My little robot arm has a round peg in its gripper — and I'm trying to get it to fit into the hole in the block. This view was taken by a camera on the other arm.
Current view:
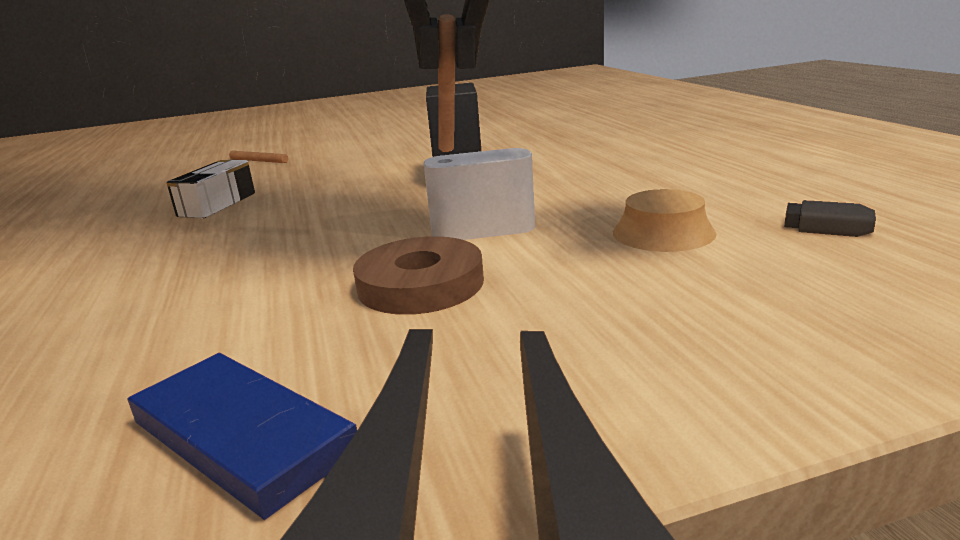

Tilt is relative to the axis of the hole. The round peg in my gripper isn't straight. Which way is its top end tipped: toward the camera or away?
Toward the camera.

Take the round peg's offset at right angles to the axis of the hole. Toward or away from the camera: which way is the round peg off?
Toward the camera

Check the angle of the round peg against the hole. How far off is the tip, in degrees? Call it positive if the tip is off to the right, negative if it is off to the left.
-5°

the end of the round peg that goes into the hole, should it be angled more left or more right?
right

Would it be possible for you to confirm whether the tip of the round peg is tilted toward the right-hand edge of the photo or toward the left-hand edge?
It is tilted toward the left-hand edge.

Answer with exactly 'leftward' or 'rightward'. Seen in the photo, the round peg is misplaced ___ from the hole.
rightward

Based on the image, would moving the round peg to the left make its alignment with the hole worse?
No

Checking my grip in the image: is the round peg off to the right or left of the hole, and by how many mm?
Right, 1 mm
